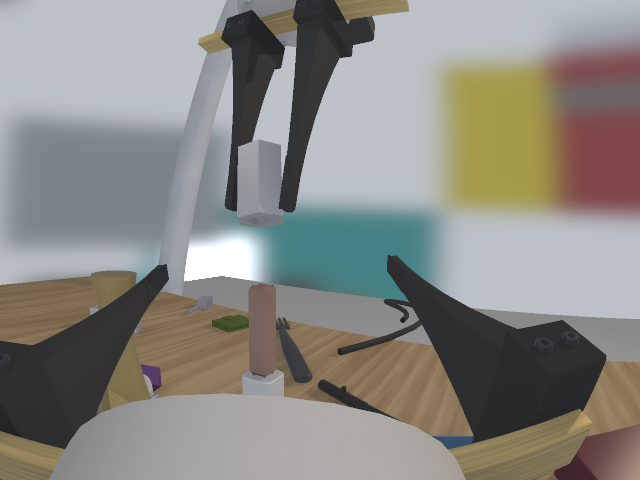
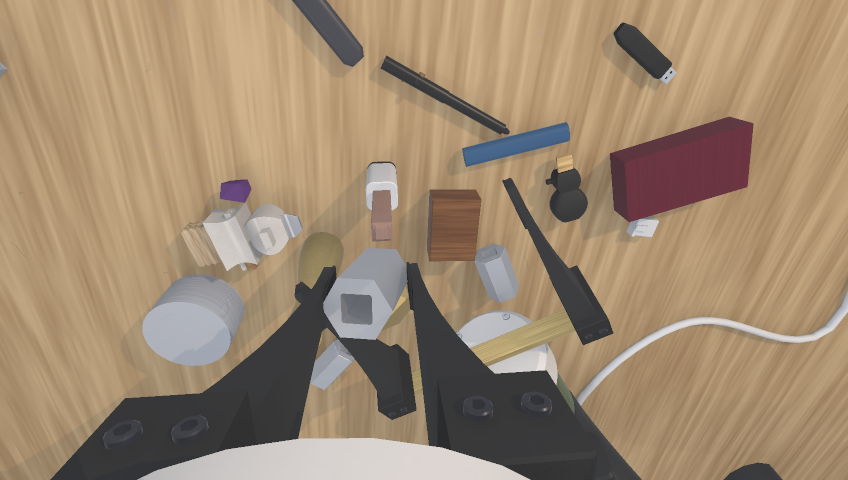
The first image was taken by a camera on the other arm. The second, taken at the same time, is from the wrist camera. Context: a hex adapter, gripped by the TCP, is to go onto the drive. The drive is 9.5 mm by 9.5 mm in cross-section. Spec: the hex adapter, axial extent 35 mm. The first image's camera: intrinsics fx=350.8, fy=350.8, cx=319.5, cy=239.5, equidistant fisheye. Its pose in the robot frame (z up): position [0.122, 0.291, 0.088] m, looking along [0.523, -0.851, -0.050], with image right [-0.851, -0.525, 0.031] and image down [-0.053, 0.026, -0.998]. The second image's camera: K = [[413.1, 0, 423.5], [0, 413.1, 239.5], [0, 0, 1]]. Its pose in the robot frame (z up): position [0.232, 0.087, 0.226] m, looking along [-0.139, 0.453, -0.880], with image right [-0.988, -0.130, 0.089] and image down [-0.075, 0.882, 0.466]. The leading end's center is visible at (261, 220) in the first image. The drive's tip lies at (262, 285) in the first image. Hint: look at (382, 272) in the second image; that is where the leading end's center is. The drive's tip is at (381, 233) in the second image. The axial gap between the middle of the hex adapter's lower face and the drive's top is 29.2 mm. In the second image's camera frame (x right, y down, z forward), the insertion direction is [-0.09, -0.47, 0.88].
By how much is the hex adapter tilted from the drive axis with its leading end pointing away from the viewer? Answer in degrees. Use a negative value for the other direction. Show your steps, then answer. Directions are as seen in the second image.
Leading end at (382, 272)
30 mm back along its center line: (361, 303)
If it were straight, that would be at (382, 322)
The difference has a component of 16.5 px toward the viewer
At about 2.48 px/mm, that's 16.5 / 2.48 = 6.7 mm
Its rear end leans asin(6.7 / 30) = 13° that way, so its leading end points away from the viewer
Answer: 13

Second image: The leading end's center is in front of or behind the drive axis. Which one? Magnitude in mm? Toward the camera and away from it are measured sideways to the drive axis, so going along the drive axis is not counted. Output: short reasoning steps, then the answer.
The second image: leading end at (382, 272), drive at (381, 233)
The first image: leading end at (261, 220), drive at (262, 285)
Let g be the gap along the axis, d the offset away from the second image's camera, and s the offset to the right in the second image
s ≈ 0.2 mm
In the second image it looks 15.2 mm out along the axis: 0.45 g + 0.89 d = 15.2
In the first image it looks 28.4 mm out along the axis: 0.98 g - 0.15 d - 0.11 s = 28.4
Solving: g = 29.3 mm, d = 2.2 mm
Answer: 2.2 mm behind

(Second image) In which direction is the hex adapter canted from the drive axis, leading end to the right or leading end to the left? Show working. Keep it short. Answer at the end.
Leading end at (382, 272)
30 mm back along its center line: (361, 303)
If it were straight, that would be at (382, 322)
The difference has a component of 21.2 px to the left
At about 3.11 px/mm, that's 21.2 / 3.11 = 6.8 mm
Its rear end leans asin(6.8 / 30) = 13° that way, so its leading end points to the right
Answer: Right
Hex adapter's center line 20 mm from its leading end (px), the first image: (260, 179)
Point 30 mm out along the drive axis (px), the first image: (263, 219)
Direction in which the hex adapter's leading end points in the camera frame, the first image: [0.07, 0.96, -0.25]
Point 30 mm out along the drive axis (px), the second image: (381, 269)
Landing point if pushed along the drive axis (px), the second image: (382, 238)
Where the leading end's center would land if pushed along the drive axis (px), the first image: (259, 285)

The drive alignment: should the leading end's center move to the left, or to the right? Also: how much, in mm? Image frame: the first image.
1.2 mm right

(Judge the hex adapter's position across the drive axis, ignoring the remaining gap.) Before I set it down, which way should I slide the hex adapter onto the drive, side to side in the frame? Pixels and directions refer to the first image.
Right
